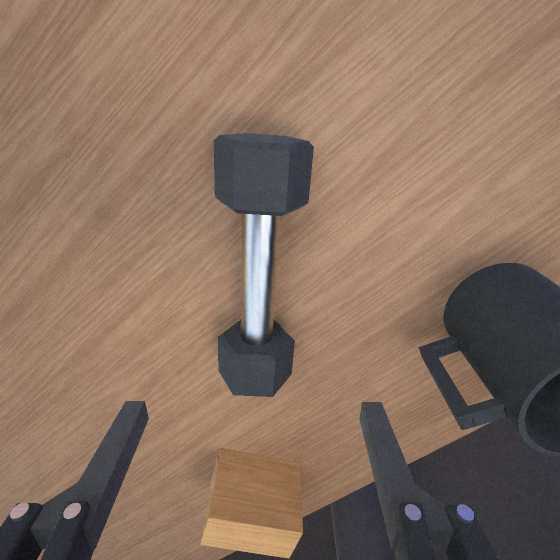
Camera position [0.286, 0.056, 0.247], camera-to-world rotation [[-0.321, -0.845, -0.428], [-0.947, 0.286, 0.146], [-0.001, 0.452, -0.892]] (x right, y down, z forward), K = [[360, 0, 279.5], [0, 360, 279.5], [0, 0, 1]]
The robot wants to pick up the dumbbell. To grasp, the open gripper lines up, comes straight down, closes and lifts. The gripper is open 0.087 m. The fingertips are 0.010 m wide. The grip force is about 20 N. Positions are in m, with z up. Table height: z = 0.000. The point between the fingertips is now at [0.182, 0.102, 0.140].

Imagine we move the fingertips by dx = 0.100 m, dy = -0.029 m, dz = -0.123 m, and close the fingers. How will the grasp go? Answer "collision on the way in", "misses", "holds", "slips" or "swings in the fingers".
misses

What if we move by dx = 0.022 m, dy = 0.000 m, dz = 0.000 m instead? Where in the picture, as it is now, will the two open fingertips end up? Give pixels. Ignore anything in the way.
[119, 370] and [347, 372]

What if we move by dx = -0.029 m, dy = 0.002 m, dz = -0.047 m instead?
[195, 381] and [351, 382]

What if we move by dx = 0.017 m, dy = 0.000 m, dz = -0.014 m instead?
[139, 356] and [344, 357]

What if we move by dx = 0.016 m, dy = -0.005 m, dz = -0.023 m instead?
[156, 342] and [352, 343]
